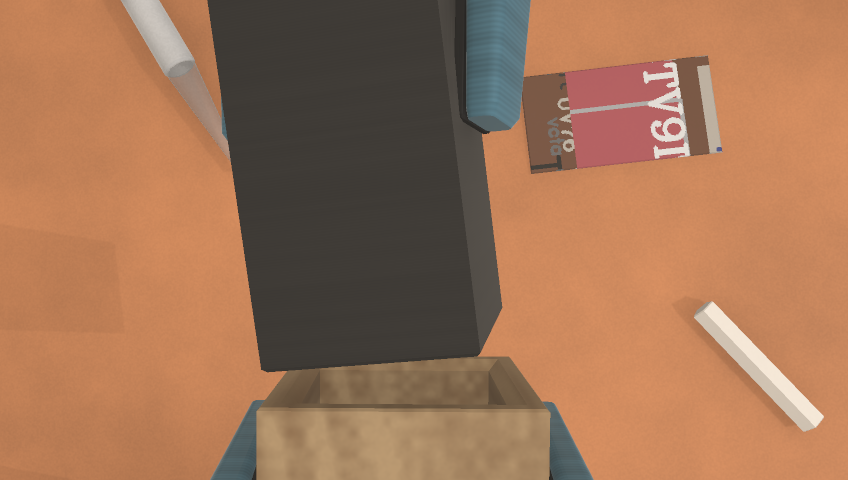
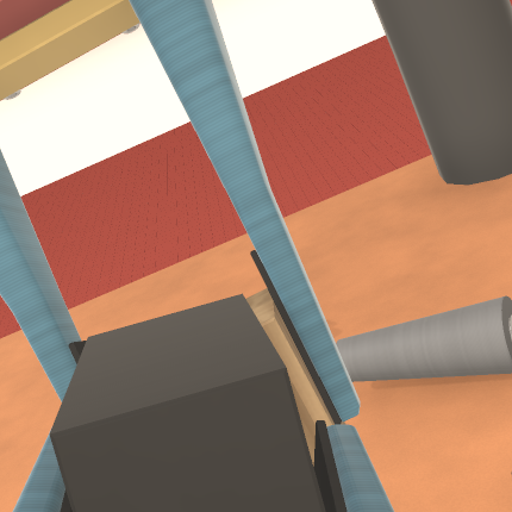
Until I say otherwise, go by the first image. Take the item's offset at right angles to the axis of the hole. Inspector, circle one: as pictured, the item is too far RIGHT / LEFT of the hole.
Left
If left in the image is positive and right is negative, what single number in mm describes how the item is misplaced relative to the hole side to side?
+2 mm
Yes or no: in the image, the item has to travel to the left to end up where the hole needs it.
No
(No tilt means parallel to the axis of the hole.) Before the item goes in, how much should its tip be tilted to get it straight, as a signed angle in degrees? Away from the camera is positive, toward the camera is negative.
-2.8°
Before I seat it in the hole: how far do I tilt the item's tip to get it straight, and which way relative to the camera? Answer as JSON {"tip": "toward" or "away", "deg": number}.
{"tip": "toward", "deg": 2.8}
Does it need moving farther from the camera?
Yes.
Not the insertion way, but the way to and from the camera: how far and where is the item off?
19 mm too close to the camera
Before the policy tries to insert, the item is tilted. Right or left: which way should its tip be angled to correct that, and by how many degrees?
Left, 7.9 degrees
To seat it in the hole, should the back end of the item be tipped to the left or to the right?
right
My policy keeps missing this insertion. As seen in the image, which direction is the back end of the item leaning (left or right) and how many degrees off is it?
Left, 7.9 degrees
